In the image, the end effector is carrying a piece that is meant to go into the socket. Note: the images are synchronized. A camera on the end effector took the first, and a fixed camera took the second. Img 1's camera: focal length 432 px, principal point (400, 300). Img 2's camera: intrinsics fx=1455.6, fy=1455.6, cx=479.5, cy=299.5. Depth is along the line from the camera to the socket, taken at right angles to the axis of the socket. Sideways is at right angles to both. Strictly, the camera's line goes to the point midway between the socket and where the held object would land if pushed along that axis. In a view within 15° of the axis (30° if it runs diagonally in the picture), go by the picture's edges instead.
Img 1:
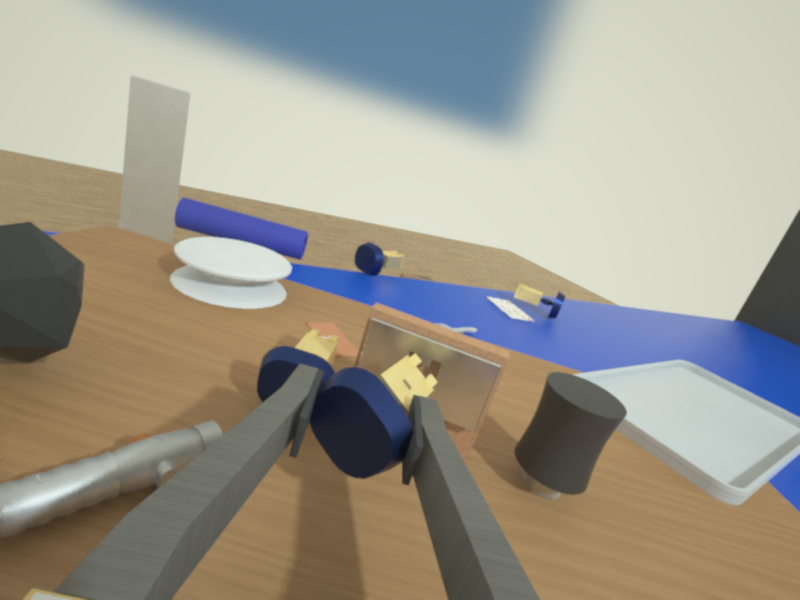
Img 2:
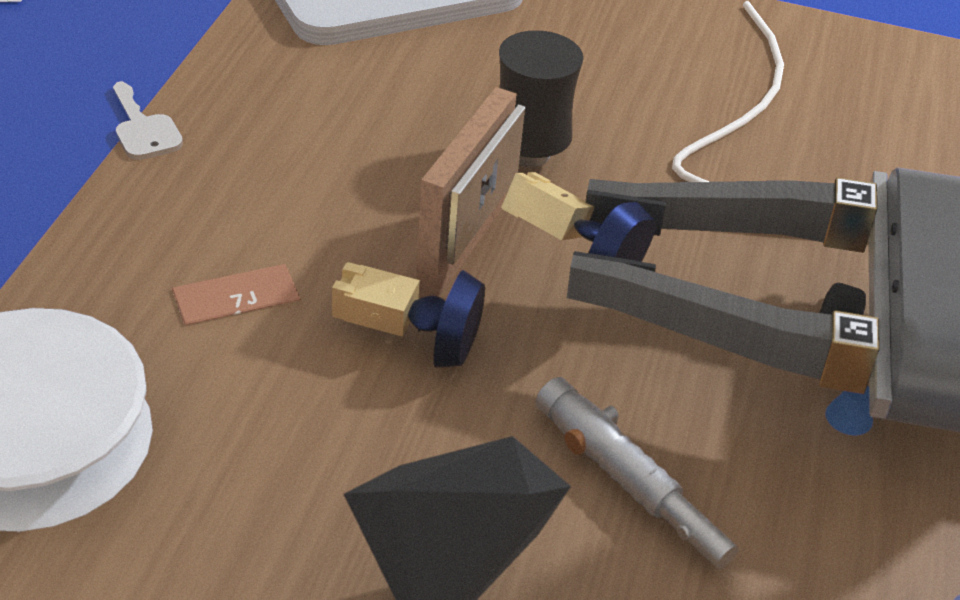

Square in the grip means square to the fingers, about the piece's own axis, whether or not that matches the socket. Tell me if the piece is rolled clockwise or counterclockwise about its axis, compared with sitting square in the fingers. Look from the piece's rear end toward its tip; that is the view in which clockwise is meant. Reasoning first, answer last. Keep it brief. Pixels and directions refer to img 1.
Across its tip, its midline runs from (404, 362) to (425, 389)
Square in the fingers, that would run from (400, 368) to (429, 383)
So it's rolled about 29° clockwise
So: Clockwise

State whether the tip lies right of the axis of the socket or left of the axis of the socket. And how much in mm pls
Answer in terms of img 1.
Left, 1.5 mm

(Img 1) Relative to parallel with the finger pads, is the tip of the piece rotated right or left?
Right

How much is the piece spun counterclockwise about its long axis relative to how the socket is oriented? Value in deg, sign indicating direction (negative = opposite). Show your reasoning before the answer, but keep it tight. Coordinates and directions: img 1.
Across its tip, its midline runs from (404, 362) to (425, 389)
Matched to the socket, that would run from (400, 368) to (429, 383)
So it's rolled about 30° clockwise
So: -30

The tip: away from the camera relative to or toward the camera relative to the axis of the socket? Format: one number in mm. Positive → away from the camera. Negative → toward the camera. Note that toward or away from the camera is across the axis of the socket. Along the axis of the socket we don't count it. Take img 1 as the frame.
-3.1

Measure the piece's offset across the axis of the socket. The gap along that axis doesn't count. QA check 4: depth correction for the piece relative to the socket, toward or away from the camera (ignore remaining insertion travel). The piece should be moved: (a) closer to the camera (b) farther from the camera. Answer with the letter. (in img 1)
b

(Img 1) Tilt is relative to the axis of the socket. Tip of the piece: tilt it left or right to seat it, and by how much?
Left by 12°

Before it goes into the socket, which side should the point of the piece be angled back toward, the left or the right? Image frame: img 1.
It should be angled back toward the left.
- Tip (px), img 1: (414, 376)
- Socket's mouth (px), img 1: (420, 371)
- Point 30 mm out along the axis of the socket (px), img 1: (407, 400)
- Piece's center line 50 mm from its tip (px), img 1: (358, 424)
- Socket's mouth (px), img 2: (488, 184)
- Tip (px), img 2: (517, 189)
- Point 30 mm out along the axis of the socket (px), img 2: (555, 207)
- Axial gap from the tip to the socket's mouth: 13.1 mm
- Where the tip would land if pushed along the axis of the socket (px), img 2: (488, 179)
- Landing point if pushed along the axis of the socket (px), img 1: (420, 364)

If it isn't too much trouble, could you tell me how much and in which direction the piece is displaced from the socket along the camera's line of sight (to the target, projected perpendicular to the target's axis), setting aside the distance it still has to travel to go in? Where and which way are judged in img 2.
3.0 mm toward the camera

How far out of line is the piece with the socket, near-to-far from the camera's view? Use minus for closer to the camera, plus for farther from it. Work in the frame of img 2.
-3.0 mm

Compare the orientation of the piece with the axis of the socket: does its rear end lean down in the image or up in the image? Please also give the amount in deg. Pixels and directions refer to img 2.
Down, 9 degrees

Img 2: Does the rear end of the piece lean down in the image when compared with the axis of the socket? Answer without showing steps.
Yes

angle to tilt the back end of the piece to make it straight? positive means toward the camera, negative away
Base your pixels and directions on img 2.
-9°

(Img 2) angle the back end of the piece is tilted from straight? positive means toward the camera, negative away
+9°
